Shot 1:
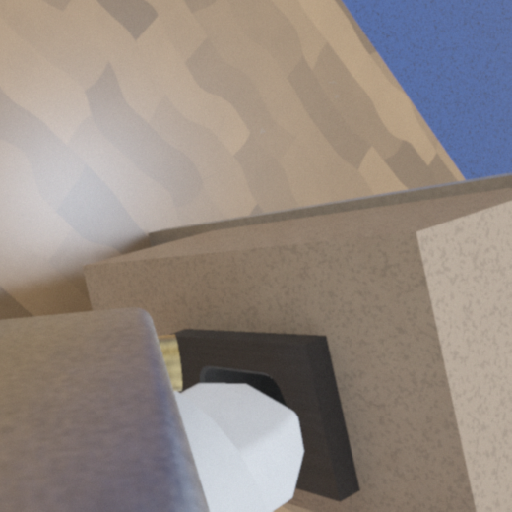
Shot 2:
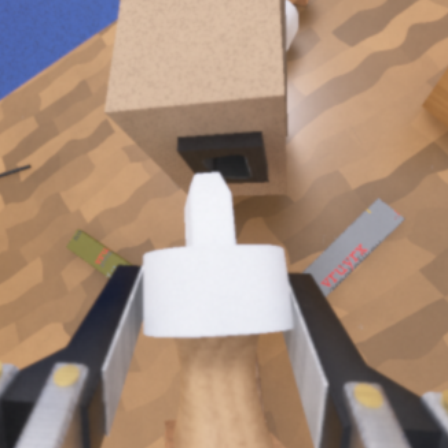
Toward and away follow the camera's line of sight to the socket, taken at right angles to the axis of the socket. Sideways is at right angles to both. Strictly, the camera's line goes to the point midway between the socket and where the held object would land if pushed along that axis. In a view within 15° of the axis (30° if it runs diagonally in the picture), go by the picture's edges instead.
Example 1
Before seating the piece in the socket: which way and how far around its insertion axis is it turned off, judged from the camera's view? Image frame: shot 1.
clockwise 21.8°

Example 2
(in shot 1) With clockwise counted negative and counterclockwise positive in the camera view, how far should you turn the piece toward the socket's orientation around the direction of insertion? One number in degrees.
+21.8°

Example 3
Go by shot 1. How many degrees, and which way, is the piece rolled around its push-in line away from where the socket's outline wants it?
21.8° clockwise.

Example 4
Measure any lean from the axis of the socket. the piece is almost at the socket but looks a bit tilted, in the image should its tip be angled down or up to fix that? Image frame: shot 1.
its tip should be angled down.

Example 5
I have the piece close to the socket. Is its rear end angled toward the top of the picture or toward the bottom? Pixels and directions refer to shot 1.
Bottom

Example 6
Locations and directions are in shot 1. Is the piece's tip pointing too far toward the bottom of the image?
No

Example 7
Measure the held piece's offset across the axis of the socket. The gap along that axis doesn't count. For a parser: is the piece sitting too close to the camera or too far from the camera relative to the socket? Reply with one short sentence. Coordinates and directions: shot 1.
It is too close to the camera.

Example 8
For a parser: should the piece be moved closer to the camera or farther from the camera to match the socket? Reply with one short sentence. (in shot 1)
It should be moved farther from the camera.

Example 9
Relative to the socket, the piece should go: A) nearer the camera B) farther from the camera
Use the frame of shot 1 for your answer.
B
